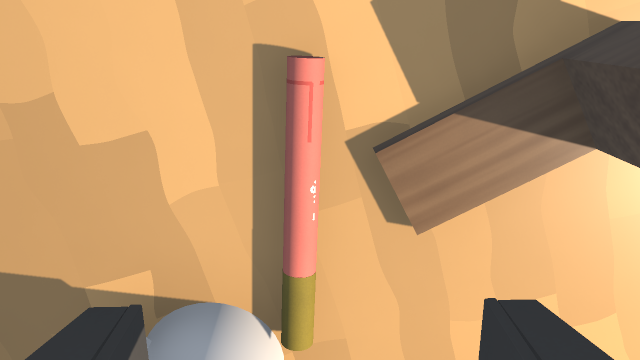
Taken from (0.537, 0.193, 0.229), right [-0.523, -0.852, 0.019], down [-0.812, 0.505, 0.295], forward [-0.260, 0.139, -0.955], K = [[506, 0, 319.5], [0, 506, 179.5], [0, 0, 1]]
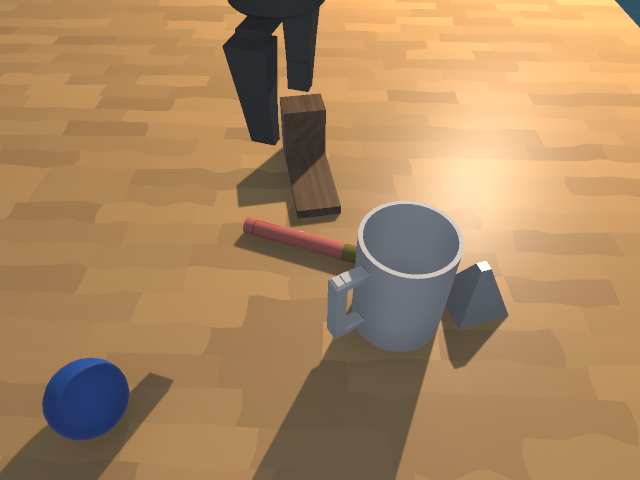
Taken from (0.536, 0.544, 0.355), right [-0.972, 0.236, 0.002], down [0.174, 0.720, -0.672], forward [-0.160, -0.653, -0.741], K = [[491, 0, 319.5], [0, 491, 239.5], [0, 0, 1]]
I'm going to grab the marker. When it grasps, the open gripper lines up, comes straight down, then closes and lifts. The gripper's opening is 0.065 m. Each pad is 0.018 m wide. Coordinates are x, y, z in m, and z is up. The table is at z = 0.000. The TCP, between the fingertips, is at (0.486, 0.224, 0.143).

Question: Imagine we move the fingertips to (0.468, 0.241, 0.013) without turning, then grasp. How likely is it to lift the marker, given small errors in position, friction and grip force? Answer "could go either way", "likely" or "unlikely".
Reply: could go either way
